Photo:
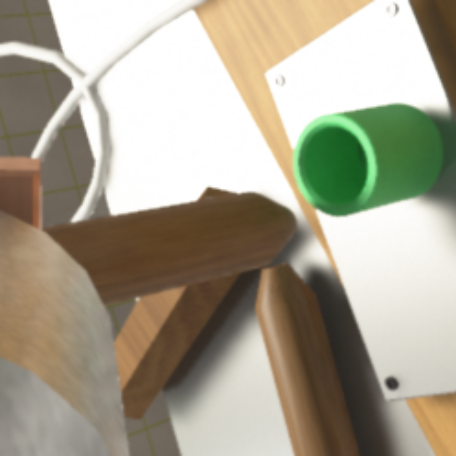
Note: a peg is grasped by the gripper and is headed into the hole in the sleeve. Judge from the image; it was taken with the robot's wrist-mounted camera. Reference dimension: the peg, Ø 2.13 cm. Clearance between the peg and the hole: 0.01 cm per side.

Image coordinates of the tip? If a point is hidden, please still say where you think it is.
(284, 222)

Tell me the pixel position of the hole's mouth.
(332, 166)

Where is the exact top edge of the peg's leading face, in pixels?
(280, 206)

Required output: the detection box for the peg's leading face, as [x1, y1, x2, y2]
[272, 205, 297, 238]

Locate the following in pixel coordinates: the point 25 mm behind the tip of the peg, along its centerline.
(219, 236)

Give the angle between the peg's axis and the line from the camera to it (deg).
44

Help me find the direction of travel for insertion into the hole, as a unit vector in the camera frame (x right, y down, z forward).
[0.83, -0.19, 0.52]

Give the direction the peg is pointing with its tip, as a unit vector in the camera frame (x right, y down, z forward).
[0.83, -0.15, 0.53]

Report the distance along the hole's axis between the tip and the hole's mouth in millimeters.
5.6 mm

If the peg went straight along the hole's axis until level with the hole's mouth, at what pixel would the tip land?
(298, 218)

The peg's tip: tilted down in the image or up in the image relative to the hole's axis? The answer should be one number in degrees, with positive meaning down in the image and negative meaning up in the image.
2

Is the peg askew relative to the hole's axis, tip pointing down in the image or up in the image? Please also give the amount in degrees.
2° down

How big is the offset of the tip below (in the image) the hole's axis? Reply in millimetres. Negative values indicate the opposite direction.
11.9

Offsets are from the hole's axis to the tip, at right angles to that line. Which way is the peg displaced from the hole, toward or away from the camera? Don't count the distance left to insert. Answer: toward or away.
away

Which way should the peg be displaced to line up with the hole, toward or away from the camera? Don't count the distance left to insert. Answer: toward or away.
toward

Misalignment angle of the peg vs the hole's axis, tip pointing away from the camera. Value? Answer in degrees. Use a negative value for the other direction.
1

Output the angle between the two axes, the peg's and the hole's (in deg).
2
